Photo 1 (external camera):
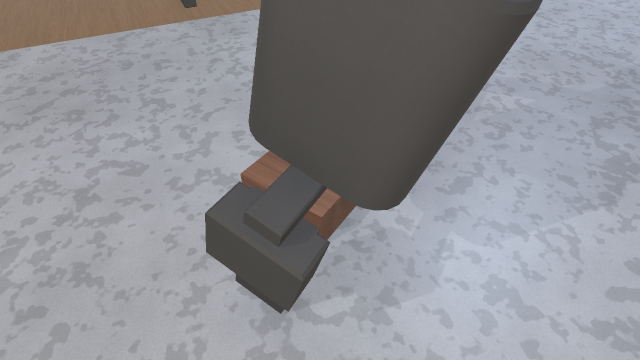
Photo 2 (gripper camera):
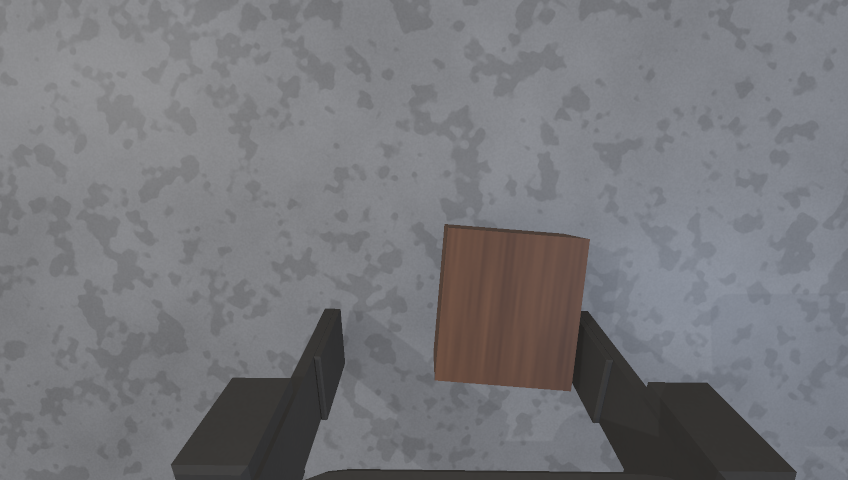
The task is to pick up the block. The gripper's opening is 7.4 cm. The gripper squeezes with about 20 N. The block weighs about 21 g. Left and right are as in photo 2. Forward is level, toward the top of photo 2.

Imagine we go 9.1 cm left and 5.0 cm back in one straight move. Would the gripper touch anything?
Yes.
